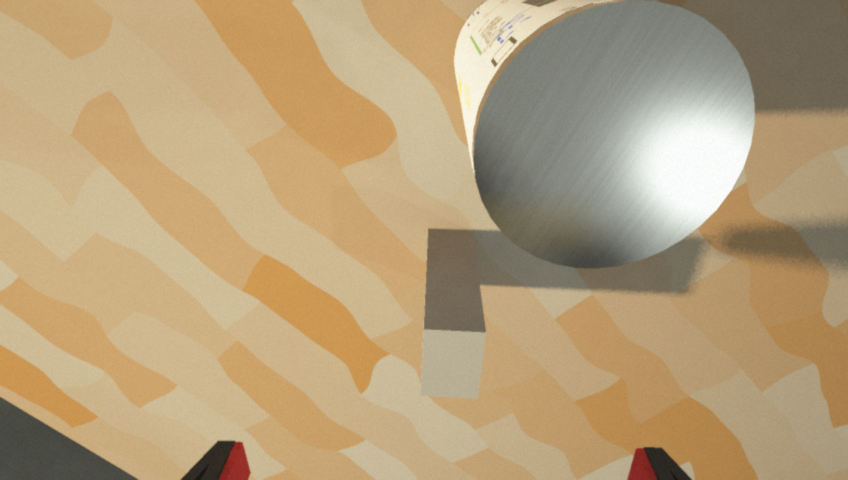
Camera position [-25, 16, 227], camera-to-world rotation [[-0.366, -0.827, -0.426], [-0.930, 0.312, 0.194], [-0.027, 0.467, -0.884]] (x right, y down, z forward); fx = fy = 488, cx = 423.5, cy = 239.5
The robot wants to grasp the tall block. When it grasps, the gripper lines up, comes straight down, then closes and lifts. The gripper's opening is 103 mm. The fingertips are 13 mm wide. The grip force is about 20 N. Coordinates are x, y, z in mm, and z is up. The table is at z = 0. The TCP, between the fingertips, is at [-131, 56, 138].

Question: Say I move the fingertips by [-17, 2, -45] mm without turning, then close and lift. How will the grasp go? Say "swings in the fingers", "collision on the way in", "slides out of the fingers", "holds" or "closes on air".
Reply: closes on air
